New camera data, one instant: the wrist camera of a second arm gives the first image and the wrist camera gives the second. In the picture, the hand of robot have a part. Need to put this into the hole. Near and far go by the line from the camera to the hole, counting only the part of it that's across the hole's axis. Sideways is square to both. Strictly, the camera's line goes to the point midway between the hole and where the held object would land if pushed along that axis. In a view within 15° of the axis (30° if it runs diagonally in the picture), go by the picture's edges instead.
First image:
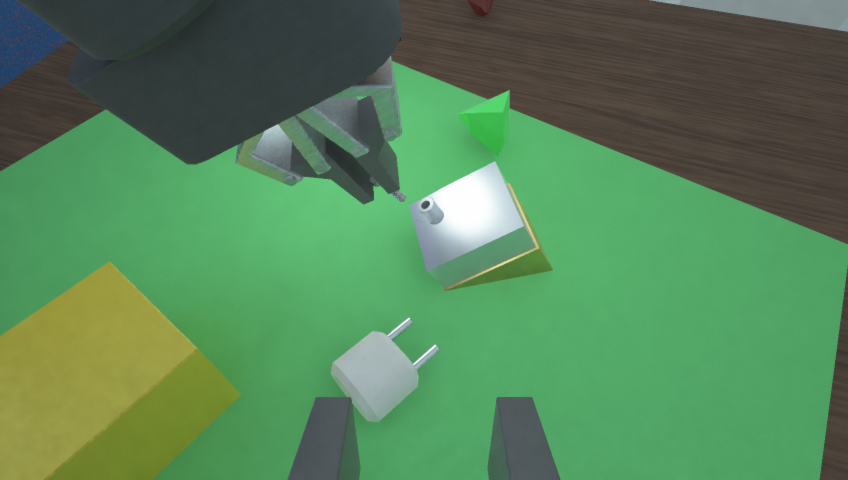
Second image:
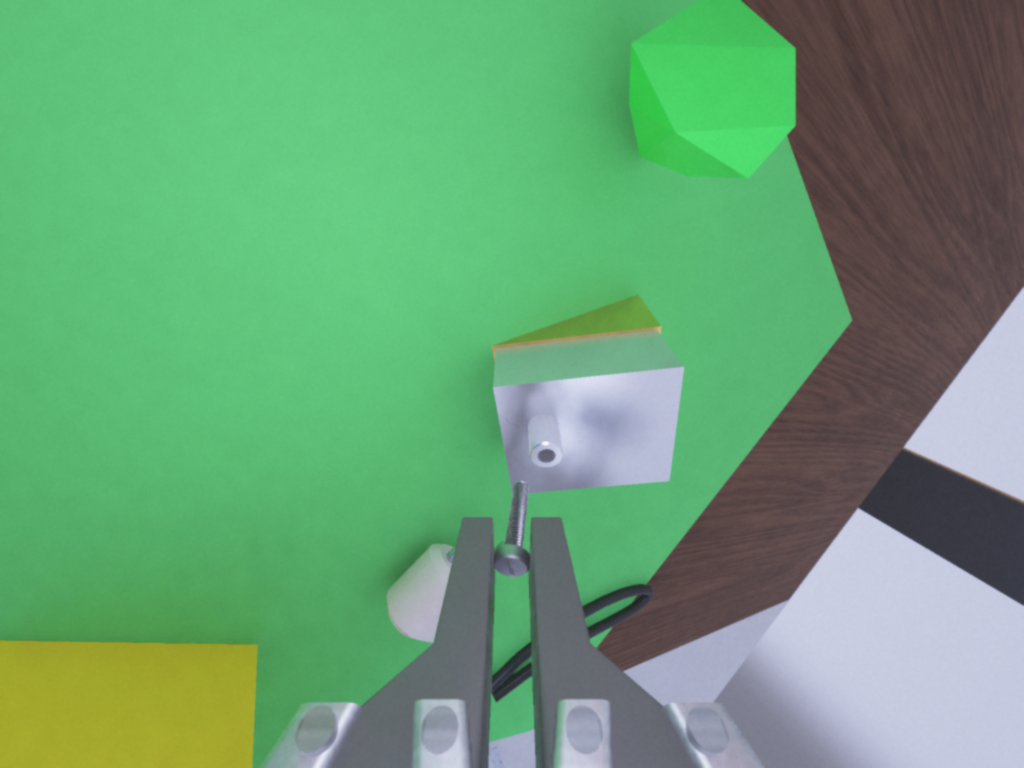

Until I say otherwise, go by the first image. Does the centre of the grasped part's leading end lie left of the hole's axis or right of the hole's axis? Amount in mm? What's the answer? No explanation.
Left, 6 mm
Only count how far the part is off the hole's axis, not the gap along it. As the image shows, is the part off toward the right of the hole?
No
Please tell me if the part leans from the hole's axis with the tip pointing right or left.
Right
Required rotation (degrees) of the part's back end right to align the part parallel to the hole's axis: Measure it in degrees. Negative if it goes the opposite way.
6.6
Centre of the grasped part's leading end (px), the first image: (403, 198)
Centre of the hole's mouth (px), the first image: (425, 204)
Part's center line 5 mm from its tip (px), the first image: (397, 194)
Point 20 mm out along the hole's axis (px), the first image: (407, 183)
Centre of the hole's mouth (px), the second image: (546, 455)
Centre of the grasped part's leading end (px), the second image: (521, 486)
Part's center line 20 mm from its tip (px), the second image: (511, 558)
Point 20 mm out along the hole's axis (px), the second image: (553, 515)
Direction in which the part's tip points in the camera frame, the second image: [0.12, -0.55, 0.83]
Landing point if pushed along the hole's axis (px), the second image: (520, 456)
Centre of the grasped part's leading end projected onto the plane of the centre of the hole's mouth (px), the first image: (413, 209)
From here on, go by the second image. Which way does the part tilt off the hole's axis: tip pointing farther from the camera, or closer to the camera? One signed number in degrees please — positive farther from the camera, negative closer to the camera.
-0.1
